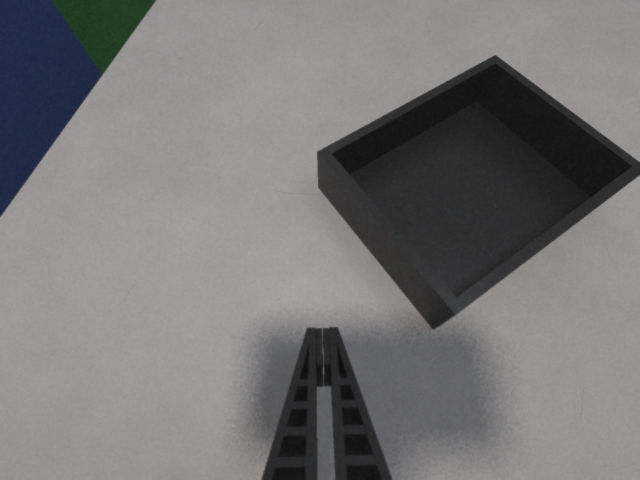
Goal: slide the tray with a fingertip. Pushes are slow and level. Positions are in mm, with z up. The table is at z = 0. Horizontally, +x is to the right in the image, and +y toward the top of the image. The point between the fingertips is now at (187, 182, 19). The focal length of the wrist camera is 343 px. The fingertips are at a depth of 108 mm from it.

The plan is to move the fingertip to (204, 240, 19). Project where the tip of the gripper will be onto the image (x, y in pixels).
(368, 185)

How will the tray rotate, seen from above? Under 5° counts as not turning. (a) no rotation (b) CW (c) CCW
b
